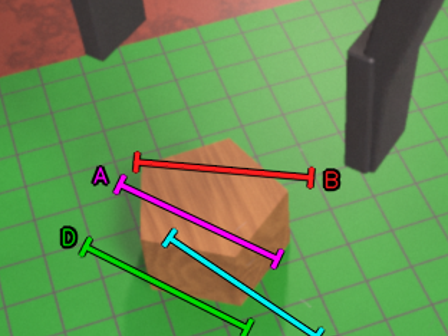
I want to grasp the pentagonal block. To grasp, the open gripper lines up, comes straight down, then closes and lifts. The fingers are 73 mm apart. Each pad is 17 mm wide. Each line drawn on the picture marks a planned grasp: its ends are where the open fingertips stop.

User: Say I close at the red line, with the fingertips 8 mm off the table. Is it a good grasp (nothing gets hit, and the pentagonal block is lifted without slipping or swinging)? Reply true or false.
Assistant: false
